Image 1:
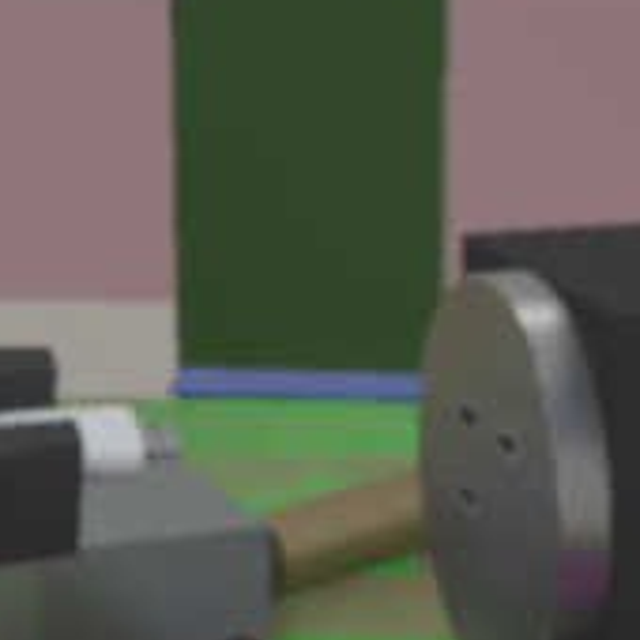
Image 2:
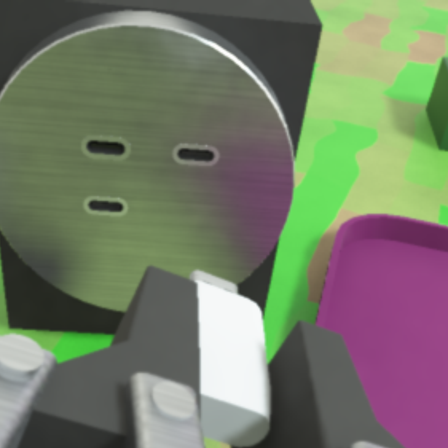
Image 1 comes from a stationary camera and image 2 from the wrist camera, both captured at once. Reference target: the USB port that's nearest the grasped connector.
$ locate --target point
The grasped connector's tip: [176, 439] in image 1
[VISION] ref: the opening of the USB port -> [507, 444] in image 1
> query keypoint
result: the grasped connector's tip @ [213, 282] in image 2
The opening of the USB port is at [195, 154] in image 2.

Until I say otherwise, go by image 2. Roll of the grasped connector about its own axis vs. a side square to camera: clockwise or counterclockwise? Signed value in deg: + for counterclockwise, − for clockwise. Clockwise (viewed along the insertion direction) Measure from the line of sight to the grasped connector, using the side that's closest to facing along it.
-27.2
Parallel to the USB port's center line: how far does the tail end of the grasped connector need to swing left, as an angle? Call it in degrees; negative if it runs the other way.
-0.9
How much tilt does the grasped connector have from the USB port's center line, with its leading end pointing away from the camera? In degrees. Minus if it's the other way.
1.0
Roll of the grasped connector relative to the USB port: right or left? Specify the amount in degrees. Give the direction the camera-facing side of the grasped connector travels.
19.1° right
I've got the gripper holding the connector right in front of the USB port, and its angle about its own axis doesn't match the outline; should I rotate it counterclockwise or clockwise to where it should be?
Rotate it 19.1° counterclockwise.
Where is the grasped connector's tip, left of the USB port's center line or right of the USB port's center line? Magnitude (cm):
0.21 cm right
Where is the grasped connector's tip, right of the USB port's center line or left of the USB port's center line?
Right
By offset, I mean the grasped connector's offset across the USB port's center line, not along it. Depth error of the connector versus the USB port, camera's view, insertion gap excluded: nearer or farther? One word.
nearer
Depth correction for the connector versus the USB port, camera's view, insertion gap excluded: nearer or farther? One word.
farther
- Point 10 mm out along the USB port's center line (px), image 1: [452, 449]
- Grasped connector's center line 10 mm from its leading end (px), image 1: [116, 443]
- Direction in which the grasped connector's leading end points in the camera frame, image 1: [0.97, -0.06, 0.23]
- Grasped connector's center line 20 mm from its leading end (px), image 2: [216, 362]
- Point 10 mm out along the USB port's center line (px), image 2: [196, 175]
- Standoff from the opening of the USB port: 5.87 cm
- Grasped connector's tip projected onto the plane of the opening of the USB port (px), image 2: [203, 130]
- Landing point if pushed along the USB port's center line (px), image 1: [511, 413]
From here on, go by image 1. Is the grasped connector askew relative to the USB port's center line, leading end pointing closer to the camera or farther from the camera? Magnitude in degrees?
0.8° closer
